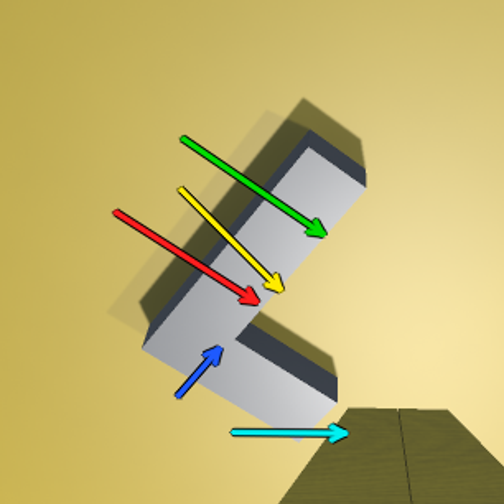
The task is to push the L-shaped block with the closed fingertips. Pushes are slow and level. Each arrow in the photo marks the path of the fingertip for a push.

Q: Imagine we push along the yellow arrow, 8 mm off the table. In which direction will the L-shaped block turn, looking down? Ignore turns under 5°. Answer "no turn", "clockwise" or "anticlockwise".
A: clockwise
